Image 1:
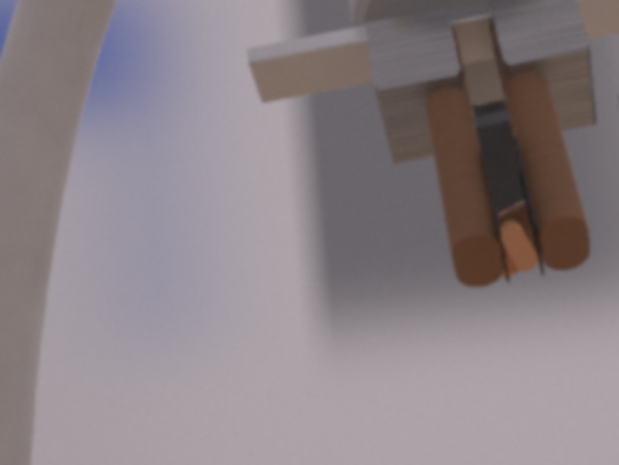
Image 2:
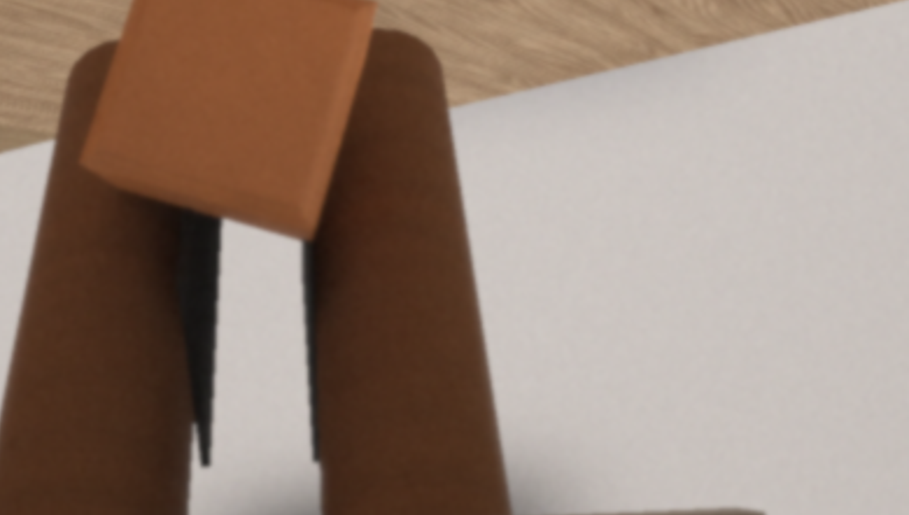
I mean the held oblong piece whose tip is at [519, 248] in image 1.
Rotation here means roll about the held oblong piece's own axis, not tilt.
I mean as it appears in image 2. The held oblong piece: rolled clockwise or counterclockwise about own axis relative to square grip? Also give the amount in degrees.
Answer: Clockwise, 18°
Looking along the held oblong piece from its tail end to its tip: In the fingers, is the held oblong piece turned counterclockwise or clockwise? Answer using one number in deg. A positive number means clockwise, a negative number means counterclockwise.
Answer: 18
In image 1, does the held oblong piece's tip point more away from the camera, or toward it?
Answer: Toward
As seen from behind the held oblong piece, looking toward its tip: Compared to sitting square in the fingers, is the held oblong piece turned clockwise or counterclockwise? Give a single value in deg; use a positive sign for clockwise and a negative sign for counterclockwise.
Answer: 18
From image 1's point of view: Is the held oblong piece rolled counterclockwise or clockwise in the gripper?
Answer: Counterclockwise
